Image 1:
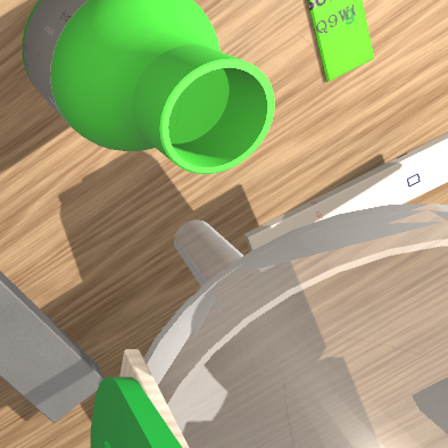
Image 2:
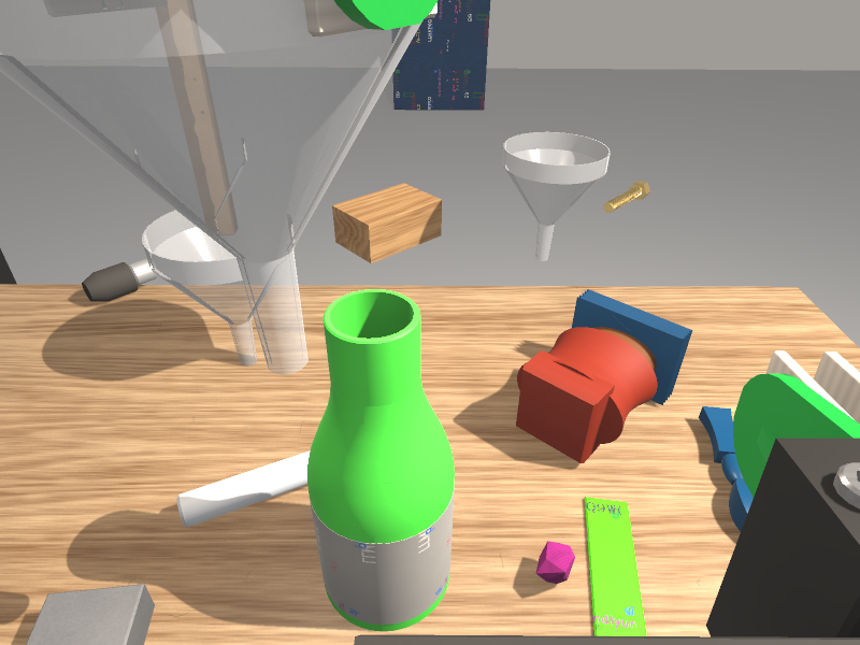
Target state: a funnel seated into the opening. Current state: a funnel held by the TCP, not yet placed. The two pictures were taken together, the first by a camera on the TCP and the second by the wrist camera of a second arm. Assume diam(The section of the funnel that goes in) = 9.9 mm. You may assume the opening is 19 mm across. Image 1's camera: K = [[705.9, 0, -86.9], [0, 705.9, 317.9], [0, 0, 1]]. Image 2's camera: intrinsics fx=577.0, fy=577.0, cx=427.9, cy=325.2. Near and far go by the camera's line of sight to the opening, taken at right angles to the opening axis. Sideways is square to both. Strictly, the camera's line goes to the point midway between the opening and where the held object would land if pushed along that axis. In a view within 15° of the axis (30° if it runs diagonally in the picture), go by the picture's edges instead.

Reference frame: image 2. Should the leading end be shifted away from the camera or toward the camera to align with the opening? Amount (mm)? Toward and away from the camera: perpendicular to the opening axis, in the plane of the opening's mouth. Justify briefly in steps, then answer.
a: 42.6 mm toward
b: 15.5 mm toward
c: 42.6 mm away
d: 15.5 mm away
Image 2: leading end at (287, 362), opening at (372, 313)
Image 1: leading end at (193, 237), opening at (217, 119)
Let g be the gap along the axis, d the offset away from image 2's camera, and s the offset to the right in image 2
s ≈ -18.6 mm
In image 2 it looks -8.7 mm out along the axis: 0.83 g + 0.55 d + 0.05 s = -8.7
In image 1 it looks 9.9 mm out along the axis: 0.47 g - 0.86 d + 0.21 s = 9.9
Solving: g = 0.9 mm, d = -15.5 mm
=> d
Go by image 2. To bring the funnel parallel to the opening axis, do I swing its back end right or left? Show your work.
Leading end at (287, 362)
50 mm back along its center line: (233, 98)
If it were straight, that would be at (243, 100)
The difference has a component of 11.1 px left
At about 6.87 px/mm, that's 11.1 / 6.87 = 1.6 mm
Its back end leans asin(1.6 / 50) = 2° that way, so its leading end points right
=> right
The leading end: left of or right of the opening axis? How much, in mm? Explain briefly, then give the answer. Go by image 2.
Leading end at (287, 362), opening at (372, 313)
Gap along the axis ≈ 0.9 mm
Pushed straight in, it lands at (288, 365)
Its miss has a component of 88.4 px left
Scale that way ≈ 4.74 px/mm
Offset = 88.4 / 4.74 = 18.6 mm
=> left, 18.6 mm
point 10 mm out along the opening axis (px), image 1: (240, 132)
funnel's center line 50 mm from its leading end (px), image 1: (308, 370)
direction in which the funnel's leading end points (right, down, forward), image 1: [0.01, -0.49, 0.87]
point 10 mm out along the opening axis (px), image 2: (369, 275)
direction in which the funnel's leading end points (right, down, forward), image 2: [0.03, 0.84, 0.55]
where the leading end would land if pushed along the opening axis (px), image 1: (191, 236)
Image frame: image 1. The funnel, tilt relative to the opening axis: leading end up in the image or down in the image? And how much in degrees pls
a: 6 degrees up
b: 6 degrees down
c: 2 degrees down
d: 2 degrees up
d
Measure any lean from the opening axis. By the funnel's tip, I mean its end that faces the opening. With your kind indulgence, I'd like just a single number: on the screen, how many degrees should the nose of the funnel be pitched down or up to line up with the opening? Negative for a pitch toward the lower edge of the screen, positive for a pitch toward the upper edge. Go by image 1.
-2°
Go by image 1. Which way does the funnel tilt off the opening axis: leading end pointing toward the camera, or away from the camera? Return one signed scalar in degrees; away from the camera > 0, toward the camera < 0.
2
